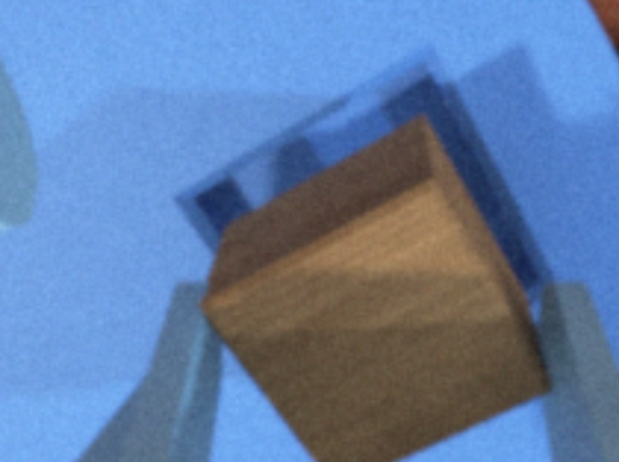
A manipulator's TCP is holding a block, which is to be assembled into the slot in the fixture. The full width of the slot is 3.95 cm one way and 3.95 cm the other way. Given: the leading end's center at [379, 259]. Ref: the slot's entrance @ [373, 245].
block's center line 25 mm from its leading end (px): [380, 342]
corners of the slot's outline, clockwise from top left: [190, 201], [425, 62], [544, 285], [328, 401]
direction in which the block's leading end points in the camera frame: [0.01, -0.49, 0.87]
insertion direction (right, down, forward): [-0.05, -0.42, 0.91]
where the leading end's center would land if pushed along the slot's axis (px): [377, 249]
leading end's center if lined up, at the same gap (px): [375, 255]

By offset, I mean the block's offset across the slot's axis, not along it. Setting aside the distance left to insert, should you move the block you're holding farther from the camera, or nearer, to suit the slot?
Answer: Nearer

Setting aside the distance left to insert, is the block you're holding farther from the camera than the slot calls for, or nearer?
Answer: Farther

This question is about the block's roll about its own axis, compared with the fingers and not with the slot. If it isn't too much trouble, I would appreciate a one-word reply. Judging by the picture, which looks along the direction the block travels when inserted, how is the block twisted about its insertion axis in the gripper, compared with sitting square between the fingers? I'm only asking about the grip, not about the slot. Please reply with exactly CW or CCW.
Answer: CCW

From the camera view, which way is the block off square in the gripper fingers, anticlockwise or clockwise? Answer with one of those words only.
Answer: anticlockwise

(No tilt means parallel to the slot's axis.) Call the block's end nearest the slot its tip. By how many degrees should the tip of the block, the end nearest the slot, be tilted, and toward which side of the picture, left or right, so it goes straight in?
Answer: 4° to the left

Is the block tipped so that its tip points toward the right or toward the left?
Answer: Its tip points toward the right.
